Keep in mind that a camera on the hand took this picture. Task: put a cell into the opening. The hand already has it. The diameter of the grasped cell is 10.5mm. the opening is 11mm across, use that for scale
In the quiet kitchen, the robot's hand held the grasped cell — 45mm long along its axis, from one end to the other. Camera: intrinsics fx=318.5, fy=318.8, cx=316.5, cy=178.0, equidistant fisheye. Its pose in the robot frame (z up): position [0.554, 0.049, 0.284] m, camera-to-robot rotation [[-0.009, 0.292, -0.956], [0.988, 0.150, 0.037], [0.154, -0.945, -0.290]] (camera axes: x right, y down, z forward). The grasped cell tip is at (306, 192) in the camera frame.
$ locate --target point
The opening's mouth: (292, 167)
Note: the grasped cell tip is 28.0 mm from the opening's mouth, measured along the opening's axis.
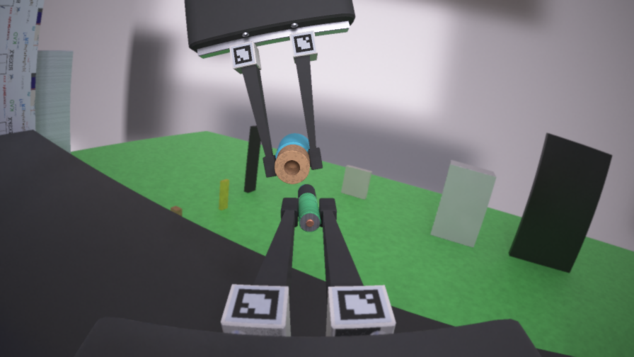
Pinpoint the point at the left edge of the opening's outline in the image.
(283, 167)
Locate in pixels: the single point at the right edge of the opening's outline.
(300, 168)
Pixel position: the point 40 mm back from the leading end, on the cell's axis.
(309, 219)
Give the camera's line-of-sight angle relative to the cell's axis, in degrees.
19 degrees
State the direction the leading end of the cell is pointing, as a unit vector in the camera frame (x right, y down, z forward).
[-0.07, -0.29, 0.96]
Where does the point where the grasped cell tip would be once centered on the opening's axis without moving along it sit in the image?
(289, 183)
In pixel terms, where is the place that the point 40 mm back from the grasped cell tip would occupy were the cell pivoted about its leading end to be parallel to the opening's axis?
(305, 224)
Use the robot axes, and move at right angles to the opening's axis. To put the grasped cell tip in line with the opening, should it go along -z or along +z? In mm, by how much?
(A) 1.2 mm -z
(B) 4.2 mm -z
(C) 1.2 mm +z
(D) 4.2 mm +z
D
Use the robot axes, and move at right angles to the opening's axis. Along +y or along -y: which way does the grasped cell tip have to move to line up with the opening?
-y
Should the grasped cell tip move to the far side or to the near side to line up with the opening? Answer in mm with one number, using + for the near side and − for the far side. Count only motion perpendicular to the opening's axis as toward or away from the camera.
4.8
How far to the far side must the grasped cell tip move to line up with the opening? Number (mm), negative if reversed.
-4.8
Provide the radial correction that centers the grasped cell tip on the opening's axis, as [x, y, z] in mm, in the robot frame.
[0.7, -10.8, 4.2]
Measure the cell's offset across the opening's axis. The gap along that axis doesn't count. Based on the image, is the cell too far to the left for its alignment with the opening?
No
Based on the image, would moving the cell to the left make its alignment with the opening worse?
No
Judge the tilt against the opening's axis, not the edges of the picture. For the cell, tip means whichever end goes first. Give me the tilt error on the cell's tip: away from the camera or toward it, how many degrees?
Away from the camera, 5°
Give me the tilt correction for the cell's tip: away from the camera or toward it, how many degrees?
Toward the camera, 5°
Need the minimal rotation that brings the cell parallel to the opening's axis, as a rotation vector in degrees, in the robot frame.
[0, 5, -2]
